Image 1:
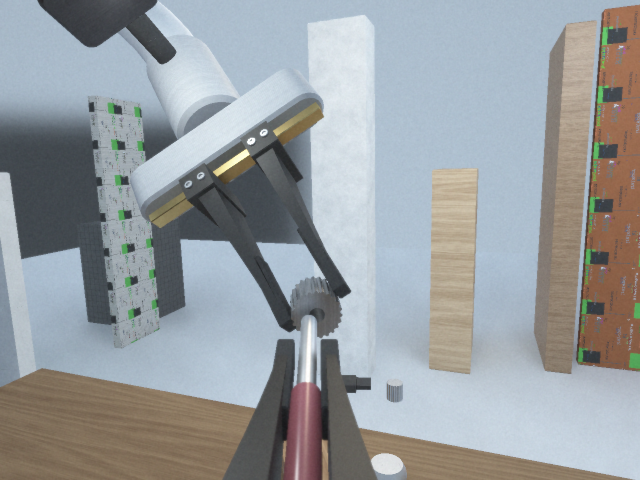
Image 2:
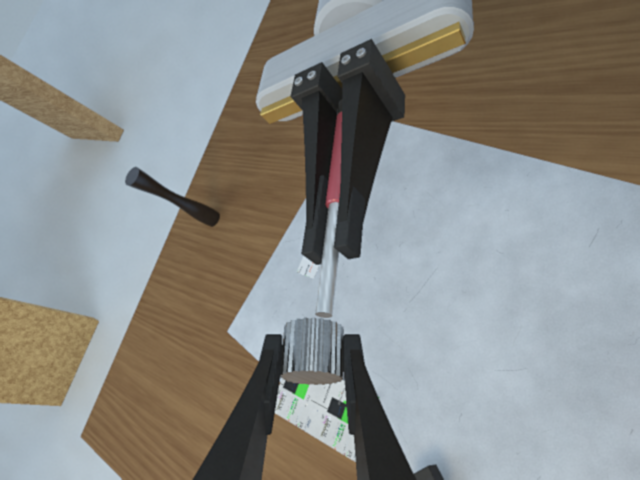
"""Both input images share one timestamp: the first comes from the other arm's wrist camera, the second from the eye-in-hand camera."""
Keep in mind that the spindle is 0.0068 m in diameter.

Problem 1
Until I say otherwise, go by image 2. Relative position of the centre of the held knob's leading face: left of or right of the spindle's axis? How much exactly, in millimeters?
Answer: Left, 3 mm
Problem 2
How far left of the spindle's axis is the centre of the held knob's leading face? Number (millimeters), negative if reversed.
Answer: 3
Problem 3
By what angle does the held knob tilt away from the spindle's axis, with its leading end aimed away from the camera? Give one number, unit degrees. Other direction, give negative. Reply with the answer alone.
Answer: 2
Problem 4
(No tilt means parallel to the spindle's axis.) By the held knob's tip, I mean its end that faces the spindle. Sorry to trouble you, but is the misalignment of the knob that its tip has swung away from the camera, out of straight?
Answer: Yes
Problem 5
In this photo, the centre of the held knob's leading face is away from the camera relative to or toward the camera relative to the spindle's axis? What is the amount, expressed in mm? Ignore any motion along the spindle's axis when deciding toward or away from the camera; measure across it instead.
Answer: Away, 1 mm
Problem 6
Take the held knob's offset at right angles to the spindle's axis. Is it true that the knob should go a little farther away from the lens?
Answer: No
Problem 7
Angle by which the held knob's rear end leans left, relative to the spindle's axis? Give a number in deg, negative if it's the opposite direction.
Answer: -4
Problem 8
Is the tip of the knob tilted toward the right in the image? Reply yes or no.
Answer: no
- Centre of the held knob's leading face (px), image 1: (316, 315)
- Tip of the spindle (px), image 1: (308, 322)
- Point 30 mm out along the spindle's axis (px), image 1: (310, 294)
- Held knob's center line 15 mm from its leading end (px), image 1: (314, 301)
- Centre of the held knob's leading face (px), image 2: (314, 327)
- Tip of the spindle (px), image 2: (323, 315)
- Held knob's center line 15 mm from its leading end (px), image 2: (312, 367)
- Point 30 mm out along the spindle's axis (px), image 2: (314, 395)
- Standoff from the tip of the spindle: 5 mm
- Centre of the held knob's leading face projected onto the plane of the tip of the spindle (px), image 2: (315, 315)
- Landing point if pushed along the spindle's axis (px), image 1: (316, 320)
